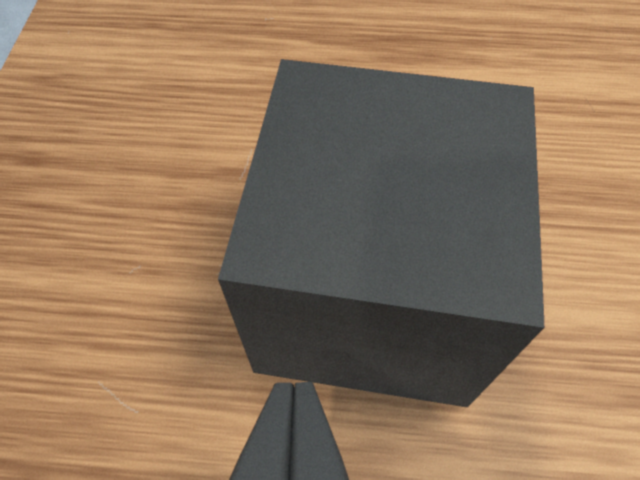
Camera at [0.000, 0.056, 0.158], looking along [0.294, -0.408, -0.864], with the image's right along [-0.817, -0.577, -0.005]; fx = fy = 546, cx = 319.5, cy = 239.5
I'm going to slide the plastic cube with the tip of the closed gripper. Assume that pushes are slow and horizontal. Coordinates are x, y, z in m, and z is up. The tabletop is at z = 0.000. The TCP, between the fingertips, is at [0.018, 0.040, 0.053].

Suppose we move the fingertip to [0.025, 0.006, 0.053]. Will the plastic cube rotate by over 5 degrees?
No

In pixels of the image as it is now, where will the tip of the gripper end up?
[363, 261]

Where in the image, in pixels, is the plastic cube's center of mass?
[379, 243]

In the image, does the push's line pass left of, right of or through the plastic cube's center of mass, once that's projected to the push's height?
Through it

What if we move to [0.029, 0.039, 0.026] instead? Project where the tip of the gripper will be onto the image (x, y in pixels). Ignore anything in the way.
[267, 406]
